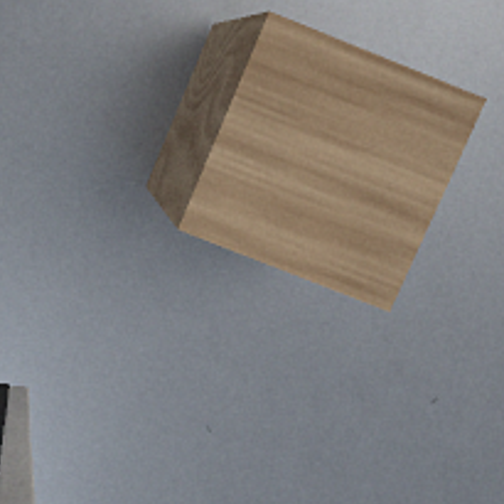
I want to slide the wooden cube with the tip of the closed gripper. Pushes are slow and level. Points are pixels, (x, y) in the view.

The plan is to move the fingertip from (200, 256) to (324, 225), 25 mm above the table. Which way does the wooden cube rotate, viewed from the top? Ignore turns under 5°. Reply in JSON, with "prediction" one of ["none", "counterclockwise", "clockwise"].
{"prediction": "counterclockwise"}

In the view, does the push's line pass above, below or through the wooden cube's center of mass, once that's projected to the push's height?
Below it

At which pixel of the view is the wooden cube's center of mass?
(289, 149)

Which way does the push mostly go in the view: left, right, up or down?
right
